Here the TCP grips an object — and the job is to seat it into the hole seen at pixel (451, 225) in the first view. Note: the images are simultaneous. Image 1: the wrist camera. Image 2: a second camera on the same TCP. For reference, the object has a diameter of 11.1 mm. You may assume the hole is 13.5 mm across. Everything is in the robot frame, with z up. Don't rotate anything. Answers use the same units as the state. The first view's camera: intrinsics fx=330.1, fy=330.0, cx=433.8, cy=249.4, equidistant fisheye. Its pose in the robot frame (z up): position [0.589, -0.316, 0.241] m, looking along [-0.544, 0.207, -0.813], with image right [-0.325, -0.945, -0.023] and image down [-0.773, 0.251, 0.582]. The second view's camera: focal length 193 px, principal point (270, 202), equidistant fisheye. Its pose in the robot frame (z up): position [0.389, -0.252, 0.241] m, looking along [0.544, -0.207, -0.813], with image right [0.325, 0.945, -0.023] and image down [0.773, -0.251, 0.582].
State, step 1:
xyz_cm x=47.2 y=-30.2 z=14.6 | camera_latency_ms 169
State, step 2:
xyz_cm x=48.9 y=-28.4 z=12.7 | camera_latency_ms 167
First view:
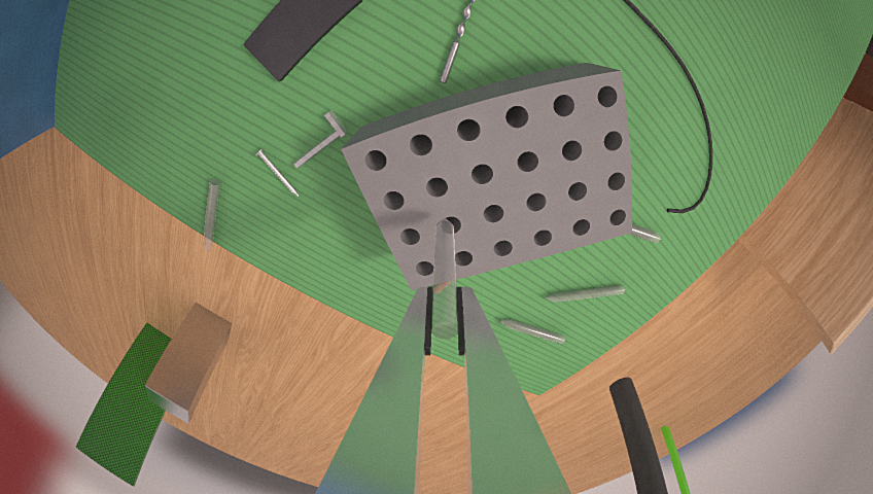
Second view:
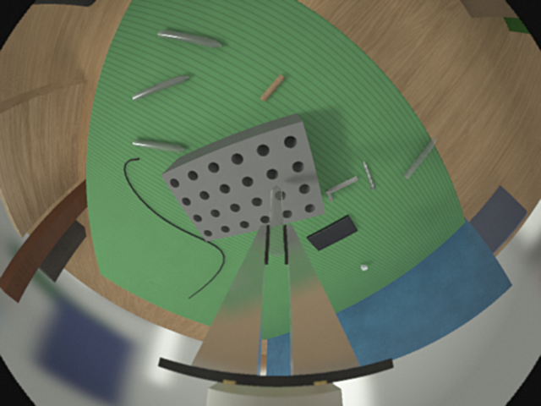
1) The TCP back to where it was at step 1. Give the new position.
x=47.2 y=-30.2 z=14.6

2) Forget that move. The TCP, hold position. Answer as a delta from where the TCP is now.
x=0.0 y=0.0 z=0.0
